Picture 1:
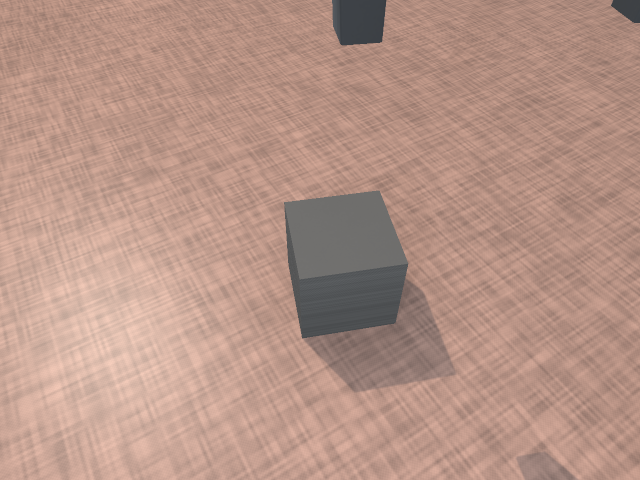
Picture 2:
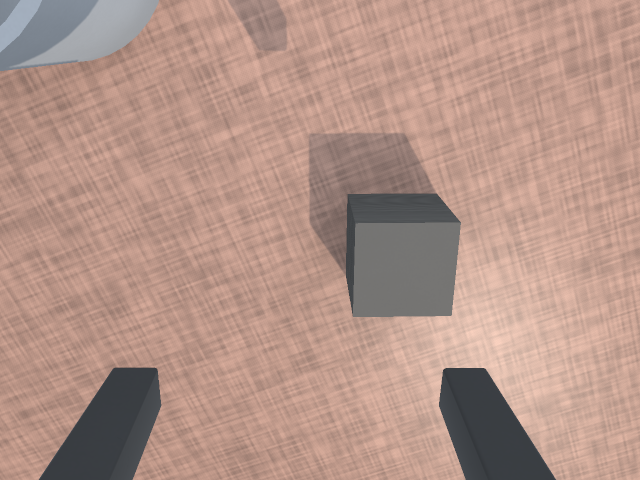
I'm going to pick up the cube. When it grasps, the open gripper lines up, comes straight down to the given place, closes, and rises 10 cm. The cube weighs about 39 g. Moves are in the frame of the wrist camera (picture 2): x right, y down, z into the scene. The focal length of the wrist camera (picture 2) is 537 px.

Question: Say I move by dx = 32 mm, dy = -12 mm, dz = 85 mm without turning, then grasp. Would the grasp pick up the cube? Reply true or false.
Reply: true

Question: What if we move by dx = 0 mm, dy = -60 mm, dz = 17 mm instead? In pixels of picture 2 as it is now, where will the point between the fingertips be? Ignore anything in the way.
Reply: (303, 126)

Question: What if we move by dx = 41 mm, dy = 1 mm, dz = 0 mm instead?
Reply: (492, 394)

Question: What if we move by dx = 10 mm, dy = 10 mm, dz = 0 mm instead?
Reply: (347, 435)

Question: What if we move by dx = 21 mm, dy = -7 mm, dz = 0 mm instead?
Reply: (399, 357)
